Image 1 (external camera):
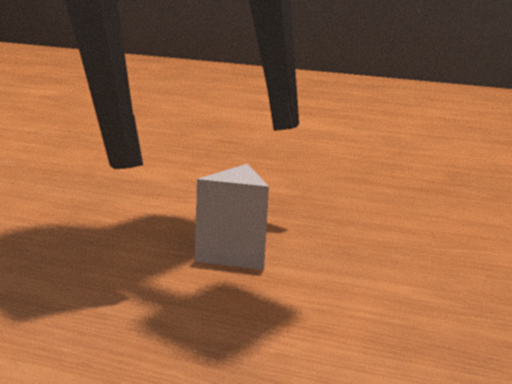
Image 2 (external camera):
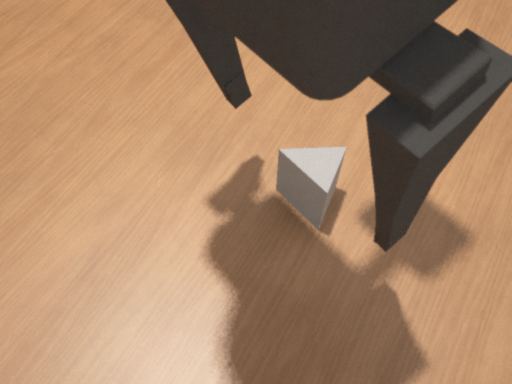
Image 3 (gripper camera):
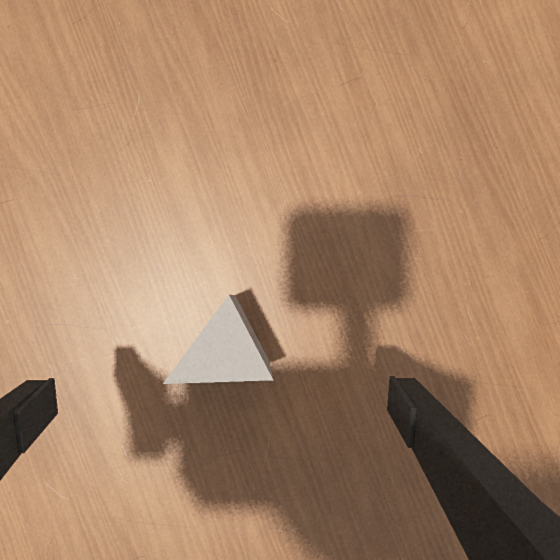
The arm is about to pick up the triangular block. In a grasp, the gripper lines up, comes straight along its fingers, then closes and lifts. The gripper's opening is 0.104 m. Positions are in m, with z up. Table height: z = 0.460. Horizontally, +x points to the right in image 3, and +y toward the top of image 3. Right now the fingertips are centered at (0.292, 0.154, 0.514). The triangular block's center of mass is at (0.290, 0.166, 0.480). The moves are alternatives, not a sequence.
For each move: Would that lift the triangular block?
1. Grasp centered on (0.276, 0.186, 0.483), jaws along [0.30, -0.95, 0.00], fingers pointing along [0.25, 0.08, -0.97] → Yes
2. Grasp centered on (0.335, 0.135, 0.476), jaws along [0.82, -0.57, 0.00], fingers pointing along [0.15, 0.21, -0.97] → No
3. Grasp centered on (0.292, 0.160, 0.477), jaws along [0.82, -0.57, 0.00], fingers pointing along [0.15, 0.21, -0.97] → Yes
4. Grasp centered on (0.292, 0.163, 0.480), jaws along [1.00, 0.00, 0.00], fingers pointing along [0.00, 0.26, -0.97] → Yes
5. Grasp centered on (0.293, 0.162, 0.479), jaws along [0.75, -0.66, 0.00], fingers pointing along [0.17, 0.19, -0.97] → Yes
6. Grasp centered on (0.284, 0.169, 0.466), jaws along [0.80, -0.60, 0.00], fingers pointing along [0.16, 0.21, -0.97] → Yes
